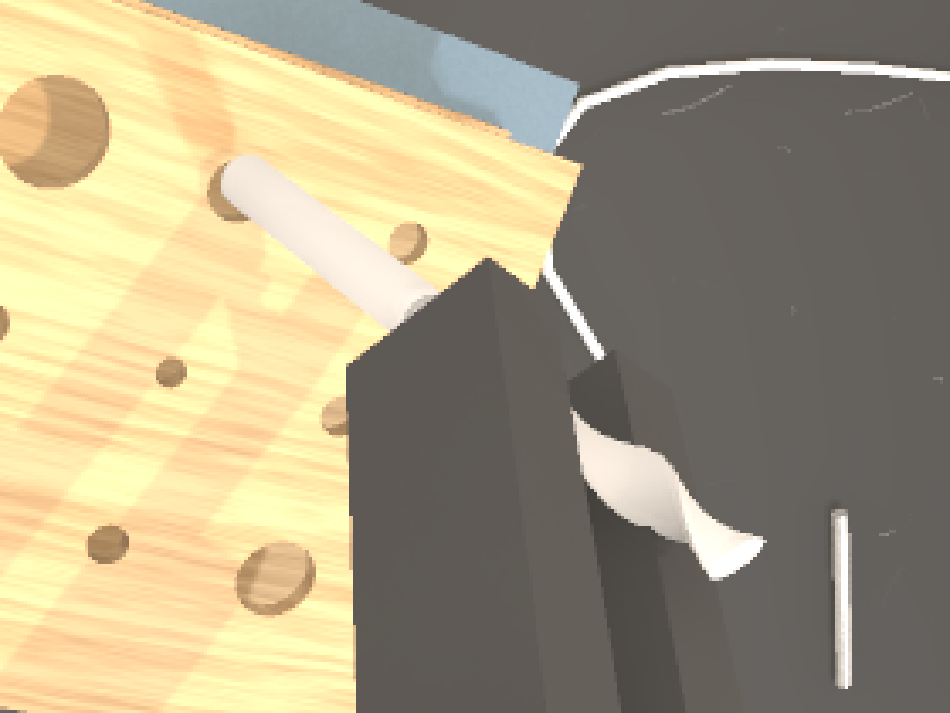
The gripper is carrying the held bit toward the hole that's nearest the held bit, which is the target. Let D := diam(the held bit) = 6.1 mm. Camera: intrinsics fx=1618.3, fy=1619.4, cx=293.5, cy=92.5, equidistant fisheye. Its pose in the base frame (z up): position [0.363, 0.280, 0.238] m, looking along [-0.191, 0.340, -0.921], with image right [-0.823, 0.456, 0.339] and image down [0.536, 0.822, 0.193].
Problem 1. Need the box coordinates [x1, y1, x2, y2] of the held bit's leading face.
[222, 157, 260, 196]

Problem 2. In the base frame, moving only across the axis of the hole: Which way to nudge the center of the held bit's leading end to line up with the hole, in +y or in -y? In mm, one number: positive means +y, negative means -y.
3

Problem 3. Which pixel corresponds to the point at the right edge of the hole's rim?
[270, 187]

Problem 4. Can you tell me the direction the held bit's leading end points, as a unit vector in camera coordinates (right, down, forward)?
[-0.52, -0.34, 0.79]

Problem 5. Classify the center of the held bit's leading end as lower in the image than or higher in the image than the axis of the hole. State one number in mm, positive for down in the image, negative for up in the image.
-3

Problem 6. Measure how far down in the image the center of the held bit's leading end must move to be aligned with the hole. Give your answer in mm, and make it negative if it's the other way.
3

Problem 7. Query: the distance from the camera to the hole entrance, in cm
18.7 cm

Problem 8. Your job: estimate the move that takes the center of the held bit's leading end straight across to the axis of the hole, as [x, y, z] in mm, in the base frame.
[0.4, 3.1, 0.0]

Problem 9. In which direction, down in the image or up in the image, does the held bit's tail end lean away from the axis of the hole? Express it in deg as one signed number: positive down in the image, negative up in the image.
10

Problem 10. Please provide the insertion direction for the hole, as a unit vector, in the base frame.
[0.00, 0.00, -1.00]

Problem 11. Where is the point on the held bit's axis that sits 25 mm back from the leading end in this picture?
[364, 272]

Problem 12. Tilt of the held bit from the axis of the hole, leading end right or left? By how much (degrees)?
Left, 12°

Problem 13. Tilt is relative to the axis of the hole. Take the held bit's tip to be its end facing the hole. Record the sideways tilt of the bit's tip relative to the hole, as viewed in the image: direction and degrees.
Left, 12°

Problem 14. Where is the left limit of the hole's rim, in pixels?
[207, 193]

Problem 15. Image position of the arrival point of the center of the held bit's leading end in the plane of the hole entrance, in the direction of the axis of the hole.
[228, 167]

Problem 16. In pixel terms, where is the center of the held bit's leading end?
[241, 177]

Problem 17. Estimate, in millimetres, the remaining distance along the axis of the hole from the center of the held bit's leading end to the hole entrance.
5 mm

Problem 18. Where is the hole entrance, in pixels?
[239, 190]
